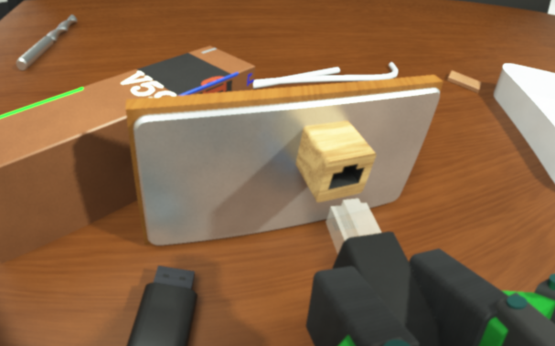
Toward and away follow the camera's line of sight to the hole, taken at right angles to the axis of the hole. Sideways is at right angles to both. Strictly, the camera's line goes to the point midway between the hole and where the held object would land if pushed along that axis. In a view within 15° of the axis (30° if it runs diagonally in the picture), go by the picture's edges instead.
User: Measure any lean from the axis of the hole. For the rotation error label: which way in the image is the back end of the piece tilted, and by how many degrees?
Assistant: Left, 5°
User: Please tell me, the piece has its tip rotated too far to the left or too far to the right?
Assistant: Too far to the right.
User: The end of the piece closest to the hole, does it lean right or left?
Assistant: It leans right.
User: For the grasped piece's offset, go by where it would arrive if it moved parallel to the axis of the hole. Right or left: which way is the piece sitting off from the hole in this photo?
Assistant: left
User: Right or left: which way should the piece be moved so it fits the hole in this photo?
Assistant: right
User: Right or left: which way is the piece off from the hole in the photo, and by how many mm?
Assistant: Left, 5.8 mm
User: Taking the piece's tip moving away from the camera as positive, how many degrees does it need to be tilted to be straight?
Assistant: -8°
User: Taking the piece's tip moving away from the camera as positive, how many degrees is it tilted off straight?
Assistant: 8°
